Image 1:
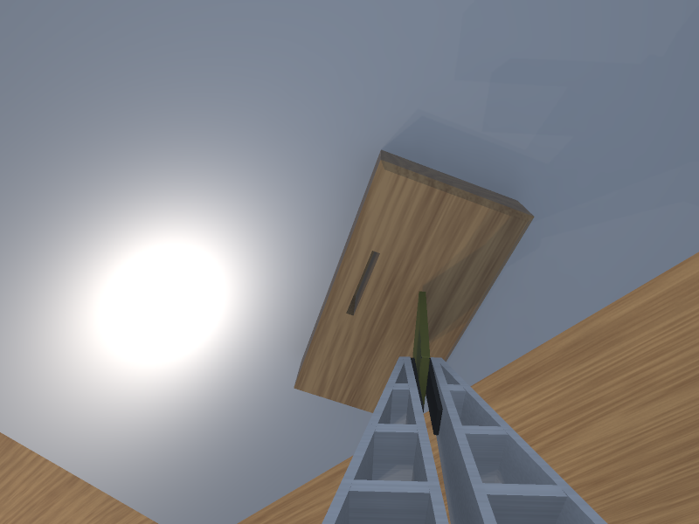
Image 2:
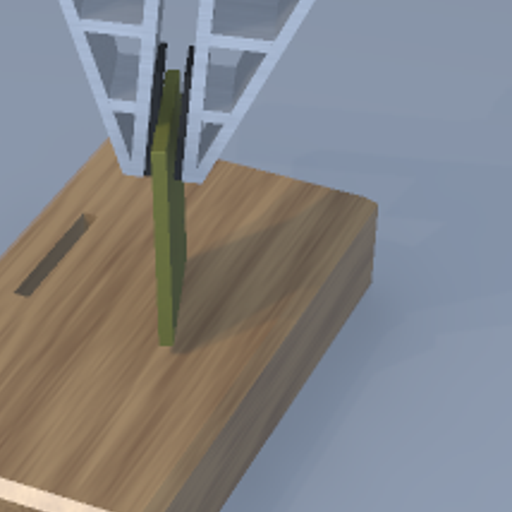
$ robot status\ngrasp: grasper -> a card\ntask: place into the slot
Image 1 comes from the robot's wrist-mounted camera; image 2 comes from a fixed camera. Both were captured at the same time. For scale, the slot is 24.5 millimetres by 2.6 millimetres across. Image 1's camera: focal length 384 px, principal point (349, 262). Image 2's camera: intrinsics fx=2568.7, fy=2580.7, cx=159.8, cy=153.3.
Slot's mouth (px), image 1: (362, 284)
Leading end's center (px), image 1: (419, 323)
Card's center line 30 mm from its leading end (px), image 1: (421, 389)
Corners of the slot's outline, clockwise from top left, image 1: (372, 250), (380, 253), (353, 315), (346, 313)
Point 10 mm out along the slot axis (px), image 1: (360, 301)
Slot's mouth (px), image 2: (56, 253)
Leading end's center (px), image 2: (173, 301)
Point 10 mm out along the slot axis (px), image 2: (57, 198)
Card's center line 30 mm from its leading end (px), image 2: (166, 122)
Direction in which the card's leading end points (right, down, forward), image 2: [0.03, 0.87, 0.50]
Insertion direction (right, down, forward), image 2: [-0.03, 0.85, 0.52]
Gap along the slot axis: 1.8 mm
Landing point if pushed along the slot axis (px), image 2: (172, 310)
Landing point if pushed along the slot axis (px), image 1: (418, 320)
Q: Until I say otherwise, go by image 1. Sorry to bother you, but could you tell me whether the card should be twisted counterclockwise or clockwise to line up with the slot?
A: Clockwise
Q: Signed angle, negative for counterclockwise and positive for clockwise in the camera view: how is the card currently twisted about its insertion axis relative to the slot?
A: -18.8°
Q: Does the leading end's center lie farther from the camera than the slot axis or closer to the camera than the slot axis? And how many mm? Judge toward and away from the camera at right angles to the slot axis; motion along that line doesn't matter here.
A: Farther, 14.1 mm
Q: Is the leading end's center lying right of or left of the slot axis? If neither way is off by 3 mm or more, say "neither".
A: Right
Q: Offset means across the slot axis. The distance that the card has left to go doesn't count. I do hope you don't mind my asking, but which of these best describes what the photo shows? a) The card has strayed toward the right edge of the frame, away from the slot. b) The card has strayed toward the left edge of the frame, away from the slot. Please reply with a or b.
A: a
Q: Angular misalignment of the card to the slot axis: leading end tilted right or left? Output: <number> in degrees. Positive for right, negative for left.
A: 3.8
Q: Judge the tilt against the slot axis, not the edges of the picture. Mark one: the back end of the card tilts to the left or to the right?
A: left
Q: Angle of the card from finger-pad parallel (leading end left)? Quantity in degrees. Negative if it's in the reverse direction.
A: -7.0
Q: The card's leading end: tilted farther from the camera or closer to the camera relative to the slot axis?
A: Farther
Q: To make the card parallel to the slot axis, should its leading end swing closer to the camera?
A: Yes
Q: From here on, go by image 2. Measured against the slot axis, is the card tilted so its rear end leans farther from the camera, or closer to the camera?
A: Farther
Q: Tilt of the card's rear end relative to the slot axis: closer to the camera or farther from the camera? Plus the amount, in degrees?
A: Farther, 1.7 degrees
